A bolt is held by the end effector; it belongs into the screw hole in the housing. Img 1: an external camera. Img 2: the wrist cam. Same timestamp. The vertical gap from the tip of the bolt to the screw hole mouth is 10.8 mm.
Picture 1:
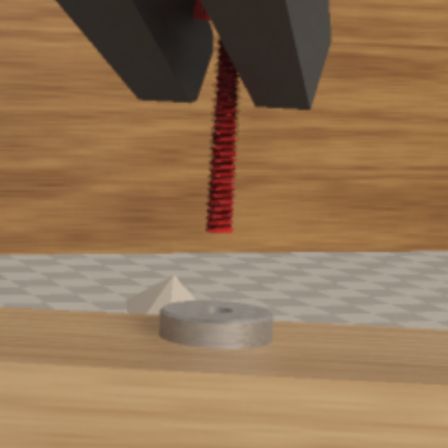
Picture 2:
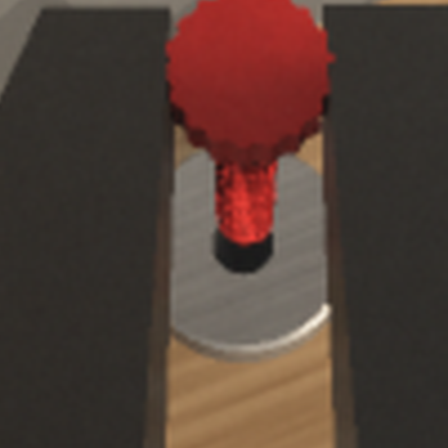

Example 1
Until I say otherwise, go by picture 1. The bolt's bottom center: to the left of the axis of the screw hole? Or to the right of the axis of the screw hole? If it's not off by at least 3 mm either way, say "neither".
neither
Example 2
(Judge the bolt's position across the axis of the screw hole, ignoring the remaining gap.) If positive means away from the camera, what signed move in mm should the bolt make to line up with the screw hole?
+1 mm
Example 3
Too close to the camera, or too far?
Too close.
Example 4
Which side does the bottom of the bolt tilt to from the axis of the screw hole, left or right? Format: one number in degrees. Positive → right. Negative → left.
0
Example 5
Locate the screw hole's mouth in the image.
[217, 310]
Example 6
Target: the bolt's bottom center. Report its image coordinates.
[219, 231]
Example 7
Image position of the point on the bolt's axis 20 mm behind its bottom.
[227, 79]
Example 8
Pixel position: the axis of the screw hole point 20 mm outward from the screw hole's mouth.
[225, 162]
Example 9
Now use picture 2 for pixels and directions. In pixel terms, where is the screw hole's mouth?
[243, 243]
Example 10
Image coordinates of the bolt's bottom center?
[244, 216]
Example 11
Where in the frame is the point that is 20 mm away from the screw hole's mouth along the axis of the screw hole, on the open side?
[245, 163]
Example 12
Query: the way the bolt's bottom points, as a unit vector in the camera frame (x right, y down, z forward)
[0.02, 0.37, 0.93]
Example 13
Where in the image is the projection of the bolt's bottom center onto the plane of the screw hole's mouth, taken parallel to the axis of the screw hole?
[243, 257]
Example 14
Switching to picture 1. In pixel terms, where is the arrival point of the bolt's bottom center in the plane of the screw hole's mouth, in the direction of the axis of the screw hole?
[214, 311]
